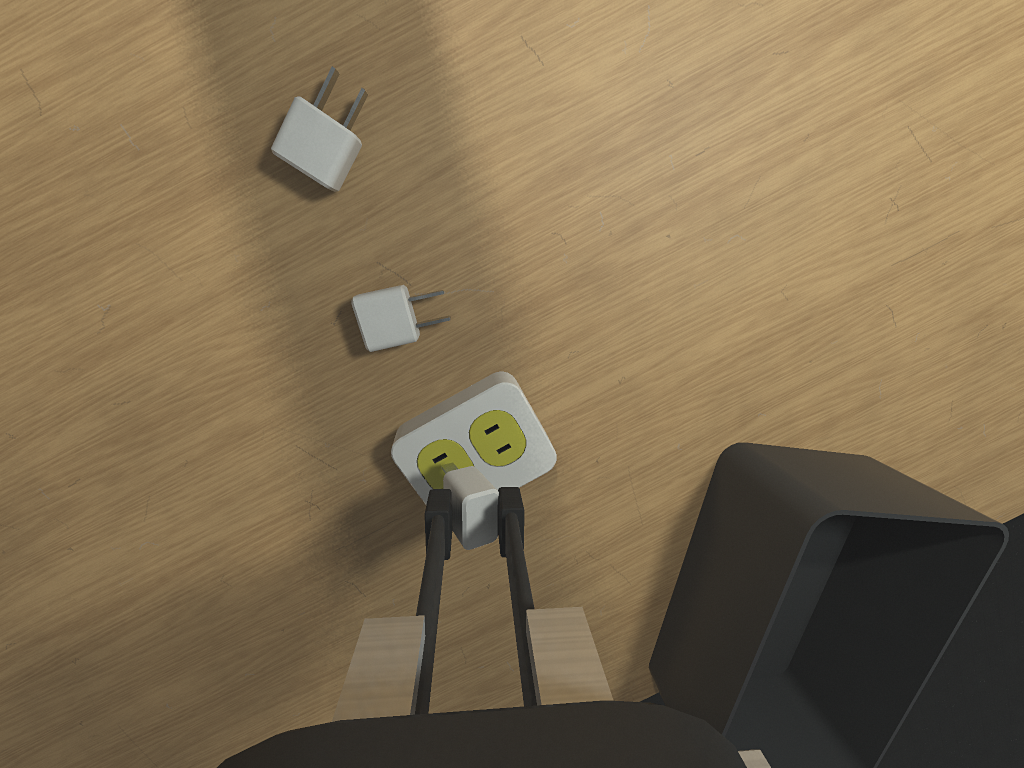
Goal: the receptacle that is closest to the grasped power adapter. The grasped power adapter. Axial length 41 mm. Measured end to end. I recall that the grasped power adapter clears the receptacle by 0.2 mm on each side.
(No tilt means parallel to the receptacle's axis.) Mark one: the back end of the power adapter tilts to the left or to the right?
right
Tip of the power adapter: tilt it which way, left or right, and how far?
21° to the right
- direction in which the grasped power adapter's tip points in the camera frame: [-0.48, -0.27, 0.83]
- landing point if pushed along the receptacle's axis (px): [447, 468]
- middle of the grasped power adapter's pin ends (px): [447, 476]
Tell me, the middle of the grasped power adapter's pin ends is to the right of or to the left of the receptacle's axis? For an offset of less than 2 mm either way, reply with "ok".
ok
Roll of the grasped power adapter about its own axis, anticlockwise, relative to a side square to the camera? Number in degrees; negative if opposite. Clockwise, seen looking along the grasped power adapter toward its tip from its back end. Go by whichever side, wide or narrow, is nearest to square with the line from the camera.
-31
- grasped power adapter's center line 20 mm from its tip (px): [462, 495]
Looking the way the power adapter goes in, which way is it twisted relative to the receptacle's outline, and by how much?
Clockwise, 29°
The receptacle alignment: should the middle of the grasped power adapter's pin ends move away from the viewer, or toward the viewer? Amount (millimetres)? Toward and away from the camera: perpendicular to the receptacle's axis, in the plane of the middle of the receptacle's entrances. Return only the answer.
0.7 mm toward
